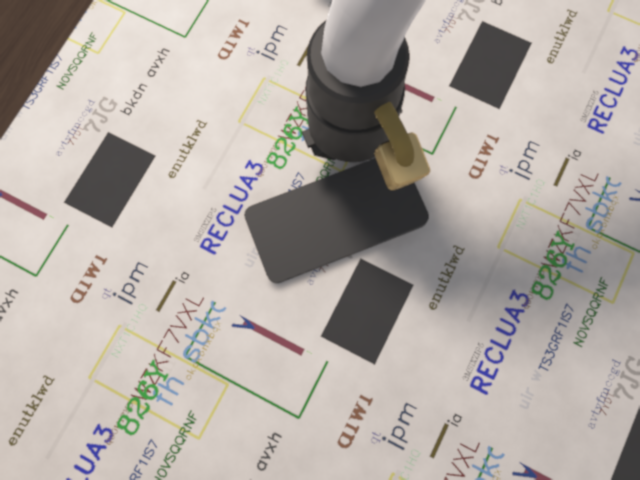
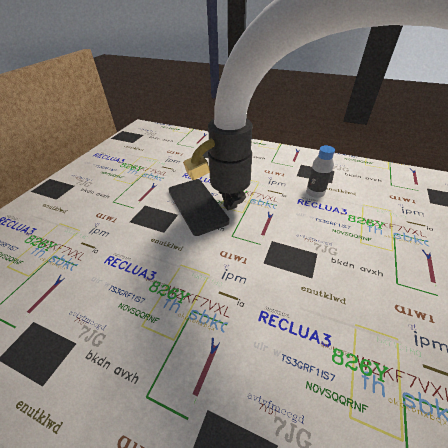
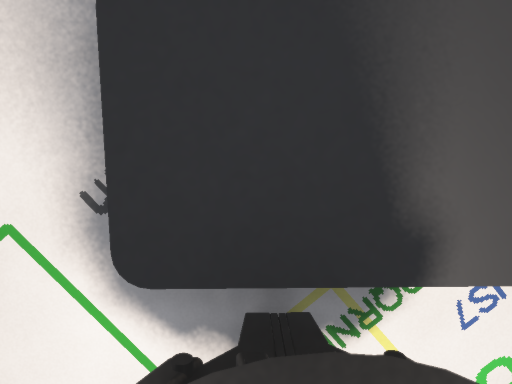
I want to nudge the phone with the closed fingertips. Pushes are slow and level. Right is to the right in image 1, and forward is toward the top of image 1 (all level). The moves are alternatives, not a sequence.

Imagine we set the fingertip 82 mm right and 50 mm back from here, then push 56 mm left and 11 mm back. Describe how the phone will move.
It slides along with almost no turn.

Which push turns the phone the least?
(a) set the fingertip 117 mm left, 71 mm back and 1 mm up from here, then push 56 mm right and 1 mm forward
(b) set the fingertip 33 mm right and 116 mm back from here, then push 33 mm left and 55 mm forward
(a)

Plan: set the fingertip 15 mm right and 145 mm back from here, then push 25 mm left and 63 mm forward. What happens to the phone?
It slides along with almost no turn.

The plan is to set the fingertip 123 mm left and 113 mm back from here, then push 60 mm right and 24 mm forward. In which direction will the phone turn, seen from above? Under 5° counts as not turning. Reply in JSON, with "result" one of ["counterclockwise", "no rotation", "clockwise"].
{"result": "no rotation"}

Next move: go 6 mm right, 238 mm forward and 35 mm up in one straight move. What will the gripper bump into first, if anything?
The bottle

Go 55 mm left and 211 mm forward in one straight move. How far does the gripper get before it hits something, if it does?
About 139 mm

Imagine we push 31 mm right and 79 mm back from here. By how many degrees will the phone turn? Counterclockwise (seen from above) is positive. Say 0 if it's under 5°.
-41

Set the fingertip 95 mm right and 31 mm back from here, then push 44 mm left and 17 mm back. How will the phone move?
It slides along with almost no turn.

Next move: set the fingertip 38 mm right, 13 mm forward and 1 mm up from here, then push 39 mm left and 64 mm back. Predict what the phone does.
It slides, and turns clockwise by about 15° (seen from above).

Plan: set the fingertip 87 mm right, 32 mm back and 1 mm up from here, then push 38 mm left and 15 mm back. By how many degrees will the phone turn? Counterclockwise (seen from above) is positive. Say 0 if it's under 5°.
0

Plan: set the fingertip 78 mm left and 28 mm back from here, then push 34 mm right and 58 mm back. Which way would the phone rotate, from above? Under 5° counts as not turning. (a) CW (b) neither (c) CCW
c

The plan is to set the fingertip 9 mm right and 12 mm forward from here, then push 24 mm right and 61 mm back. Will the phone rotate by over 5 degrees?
Yes.

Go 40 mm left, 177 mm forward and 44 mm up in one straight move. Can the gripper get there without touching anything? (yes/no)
no
